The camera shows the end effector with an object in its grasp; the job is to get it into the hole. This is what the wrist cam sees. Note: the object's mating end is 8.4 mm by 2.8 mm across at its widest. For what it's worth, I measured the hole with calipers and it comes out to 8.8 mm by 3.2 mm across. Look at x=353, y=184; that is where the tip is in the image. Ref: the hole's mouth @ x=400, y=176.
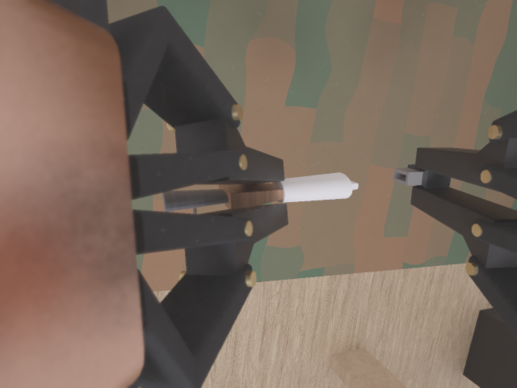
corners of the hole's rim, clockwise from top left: x=395, y=171, x=406, y=175, x=405, y=181, x=394, y=178
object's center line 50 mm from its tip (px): x=254, y=193
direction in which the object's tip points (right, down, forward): [0.95, -0.09, 0.31]
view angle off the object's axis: 56°
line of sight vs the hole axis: 55°
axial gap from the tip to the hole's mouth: 24.8 mm
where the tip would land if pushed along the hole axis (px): x=399, y=182
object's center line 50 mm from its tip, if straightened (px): x=251, y=188

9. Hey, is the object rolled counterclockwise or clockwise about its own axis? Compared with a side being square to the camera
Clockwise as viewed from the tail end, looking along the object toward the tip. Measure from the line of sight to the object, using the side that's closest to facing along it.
clockwise

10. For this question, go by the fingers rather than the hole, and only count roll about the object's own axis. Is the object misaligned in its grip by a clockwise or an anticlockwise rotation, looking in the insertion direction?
Clockwise

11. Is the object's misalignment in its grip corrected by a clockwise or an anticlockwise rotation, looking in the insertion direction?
Anticlockwise

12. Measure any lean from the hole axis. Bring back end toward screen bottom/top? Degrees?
Toward screen top, 2°

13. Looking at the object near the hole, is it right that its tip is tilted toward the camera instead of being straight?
No

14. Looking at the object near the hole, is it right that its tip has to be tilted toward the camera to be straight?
Yes
